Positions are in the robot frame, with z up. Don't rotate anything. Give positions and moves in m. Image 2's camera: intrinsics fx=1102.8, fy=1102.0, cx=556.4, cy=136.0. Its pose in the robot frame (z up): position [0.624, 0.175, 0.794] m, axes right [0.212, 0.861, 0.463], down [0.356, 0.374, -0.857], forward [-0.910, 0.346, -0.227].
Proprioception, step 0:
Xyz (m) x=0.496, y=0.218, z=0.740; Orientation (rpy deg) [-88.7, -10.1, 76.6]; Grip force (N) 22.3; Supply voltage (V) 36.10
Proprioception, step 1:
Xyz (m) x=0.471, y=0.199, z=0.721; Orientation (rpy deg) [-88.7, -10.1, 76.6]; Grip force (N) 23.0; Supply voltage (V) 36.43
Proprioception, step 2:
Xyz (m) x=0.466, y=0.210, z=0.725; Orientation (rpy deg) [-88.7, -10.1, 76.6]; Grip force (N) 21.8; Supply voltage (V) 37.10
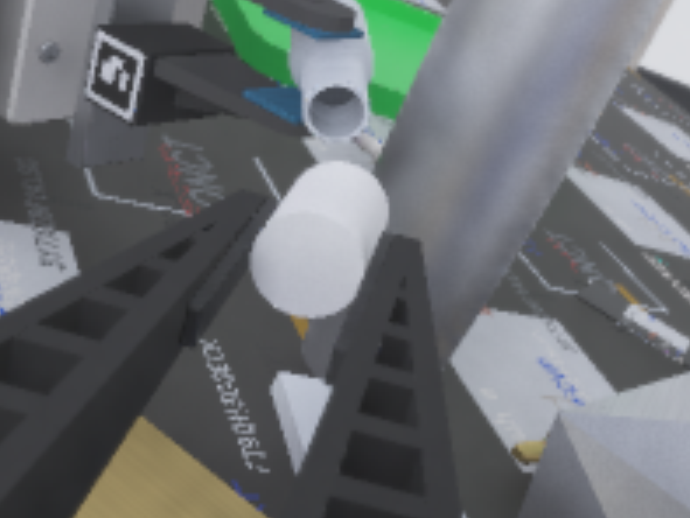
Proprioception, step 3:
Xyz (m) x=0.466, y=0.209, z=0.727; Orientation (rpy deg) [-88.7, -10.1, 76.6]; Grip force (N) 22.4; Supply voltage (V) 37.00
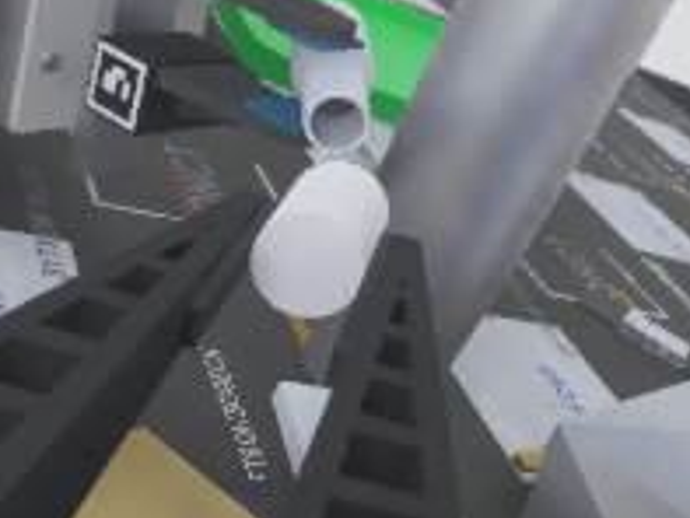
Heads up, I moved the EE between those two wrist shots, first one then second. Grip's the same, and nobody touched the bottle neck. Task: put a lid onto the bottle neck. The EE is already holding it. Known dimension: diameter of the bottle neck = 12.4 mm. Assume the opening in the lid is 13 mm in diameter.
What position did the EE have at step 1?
x=0.471, y=0.199, z=0.721
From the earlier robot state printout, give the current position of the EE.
x=0.466, y=0.209, z=0.727
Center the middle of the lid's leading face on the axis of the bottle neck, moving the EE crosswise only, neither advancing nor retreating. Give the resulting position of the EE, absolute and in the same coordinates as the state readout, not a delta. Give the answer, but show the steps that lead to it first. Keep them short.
Now at x=0.466, y=0.209, z=0.727
Move by x=0.000, y=-0.001, z=0.004
x: 0.466 + 0.000 = 0.466
y: 0.209 - 0.001 = 0.208
z: 0.727 + 0.004 = 0.731
Answer: x=0.466, y=0.208, z=0.731
